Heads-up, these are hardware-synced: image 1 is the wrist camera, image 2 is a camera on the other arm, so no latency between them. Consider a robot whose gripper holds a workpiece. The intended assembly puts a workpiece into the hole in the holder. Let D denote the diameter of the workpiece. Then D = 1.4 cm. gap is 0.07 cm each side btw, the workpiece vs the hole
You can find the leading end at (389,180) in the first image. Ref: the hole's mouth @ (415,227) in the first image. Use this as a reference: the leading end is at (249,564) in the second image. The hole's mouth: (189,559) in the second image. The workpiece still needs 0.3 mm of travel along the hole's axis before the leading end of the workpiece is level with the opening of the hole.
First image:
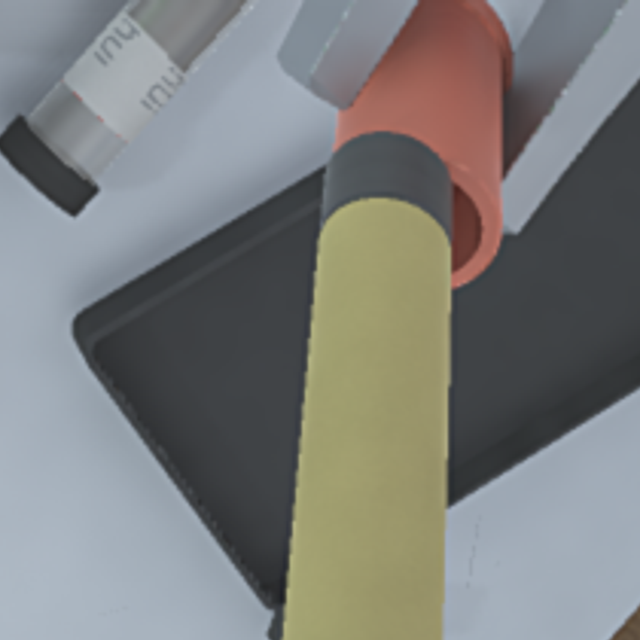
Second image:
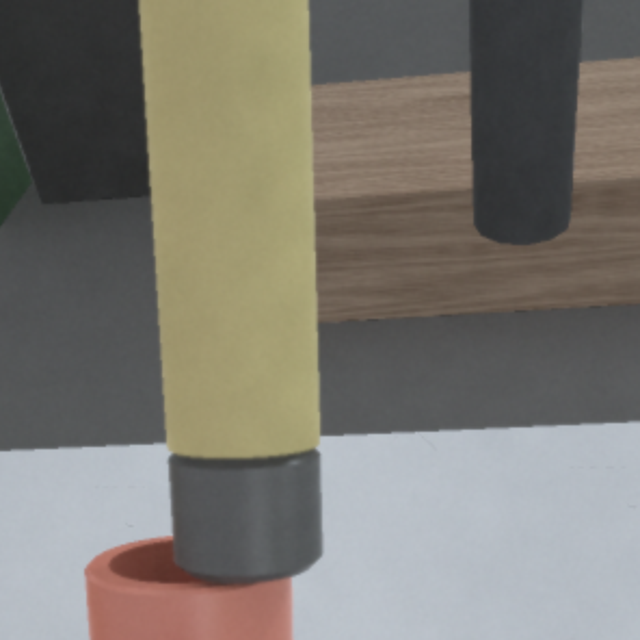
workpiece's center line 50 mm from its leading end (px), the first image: (369,544)
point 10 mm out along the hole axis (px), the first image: (412,288)
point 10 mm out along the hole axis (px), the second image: (185,458)
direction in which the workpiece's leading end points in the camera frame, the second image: [0.01, 0.98, 0.22]
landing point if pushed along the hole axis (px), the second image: (249,567)
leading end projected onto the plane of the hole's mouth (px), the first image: (389,179)
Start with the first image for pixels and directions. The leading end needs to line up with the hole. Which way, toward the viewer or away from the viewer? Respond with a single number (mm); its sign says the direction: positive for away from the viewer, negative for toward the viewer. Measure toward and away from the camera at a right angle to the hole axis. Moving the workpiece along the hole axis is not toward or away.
6.0
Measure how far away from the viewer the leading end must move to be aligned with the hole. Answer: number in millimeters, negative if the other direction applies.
6.0
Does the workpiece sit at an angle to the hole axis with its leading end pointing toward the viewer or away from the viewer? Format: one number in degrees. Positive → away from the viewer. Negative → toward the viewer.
-1.0
